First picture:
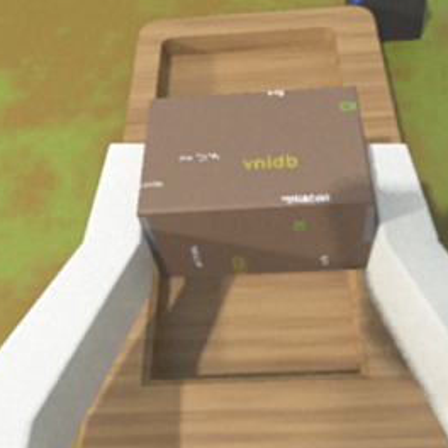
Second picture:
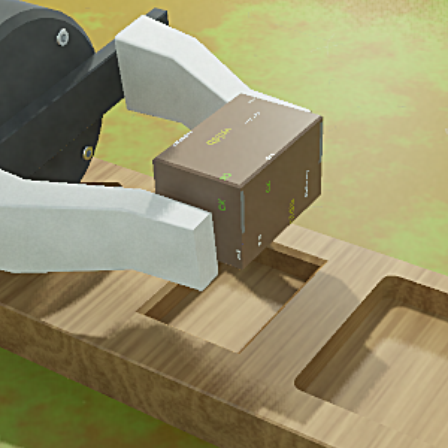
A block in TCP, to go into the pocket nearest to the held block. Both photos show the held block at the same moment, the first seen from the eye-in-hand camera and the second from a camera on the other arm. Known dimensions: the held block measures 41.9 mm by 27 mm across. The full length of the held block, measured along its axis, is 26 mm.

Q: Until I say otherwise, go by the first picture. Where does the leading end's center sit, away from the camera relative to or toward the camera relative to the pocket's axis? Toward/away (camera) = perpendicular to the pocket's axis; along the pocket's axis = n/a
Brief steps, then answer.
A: The first picture: leading end at (261, 216), pocket at (252, 303)
The second picture: leading end at (242, 218), pocket at (234, 285)
Let g be the gap along the axis, d the offset away from the first picture's camera, and s the offset to the right in the first picture
s ≈ 5.0 mm
In the first picture it looks 17.1 mm out along the axis: 0.41 g + 0.91 d - 0.03 s = 17.1
In the second picture it looks 18.7 mm out along the axis: 0.79 g - 0.28 d - 0.54 s = 18.7
Solving: g = 29.2 mm, d = 5.8 mm
Final answer: away
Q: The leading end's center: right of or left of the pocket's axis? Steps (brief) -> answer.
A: Leading end at (261, 216), pocket at (252, 303)
Gap along the axis ≈ 29.1 mm
Pushed straight in, it lands at (269, 277)
Its miss has a component of 20.4 px right
Scale that way ≈ 4.05 px/mm
Offset = 20.4 / 4.05 = 5.0 mm
Final answer: right
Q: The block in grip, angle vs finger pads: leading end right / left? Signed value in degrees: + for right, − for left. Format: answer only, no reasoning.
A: 6
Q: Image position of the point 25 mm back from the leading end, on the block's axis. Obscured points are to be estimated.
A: (252, 147)
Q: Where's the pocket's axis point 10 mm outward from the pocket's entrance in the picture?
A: (249, 284)
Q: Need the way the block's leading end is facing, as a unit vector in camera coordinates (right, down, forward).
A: [0.10, 0.68, 0.73]
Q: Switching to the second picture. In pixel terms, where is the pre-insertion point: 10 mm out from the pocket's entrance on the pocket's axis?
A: (233, 258)
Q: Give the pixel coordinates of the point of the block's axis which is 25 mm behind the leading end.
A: (240, 139)
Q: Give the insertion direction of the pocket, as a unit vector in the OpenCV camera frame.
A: [0.02, 0.75, 0.67]
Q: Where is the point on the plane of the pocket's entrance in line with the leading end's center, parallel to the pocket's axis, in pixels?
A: (244, 299)
